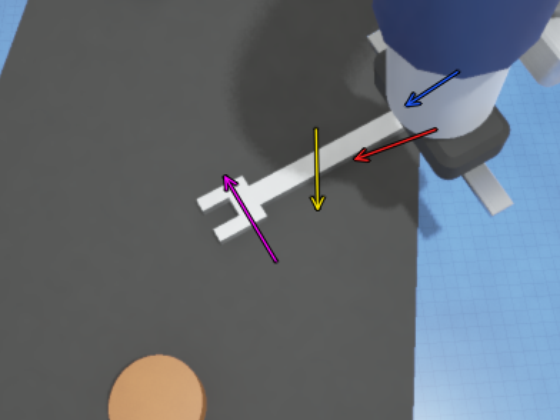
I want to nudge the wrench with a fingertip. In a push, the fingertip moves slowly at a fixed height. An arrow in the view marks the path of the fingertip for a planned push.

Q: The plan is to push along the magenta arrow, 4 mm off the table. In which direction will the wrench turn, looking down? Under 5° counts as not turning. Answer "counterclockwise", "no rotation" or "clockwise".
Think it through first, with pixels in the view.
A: The push goes from (275, 261) to (225, 177).
In the view, it goes mostly up.
The center of mass is at (313, 166).
The push's line passes left of the center of mass.
Pushing up, left of the center of mass, turns it clockwise.
Answer: clockwise
